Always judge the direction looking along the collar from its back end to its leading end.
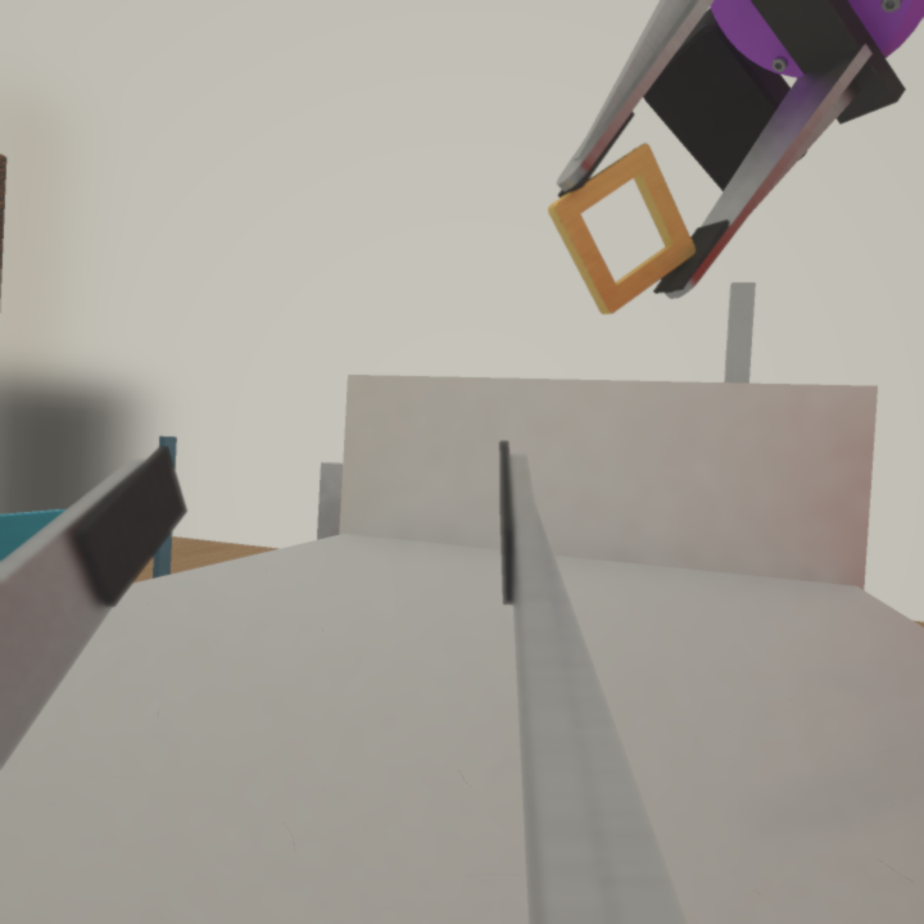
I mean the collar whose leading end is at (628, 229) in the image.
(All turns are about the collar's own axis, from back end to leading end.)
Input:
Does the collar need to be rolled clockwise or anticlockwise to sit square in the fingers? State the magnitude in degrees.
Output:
Clockwise, 19.4°
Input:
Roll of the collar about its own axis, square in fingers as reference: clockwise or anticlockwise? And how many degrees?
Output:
Anticlockwise, 19.4°
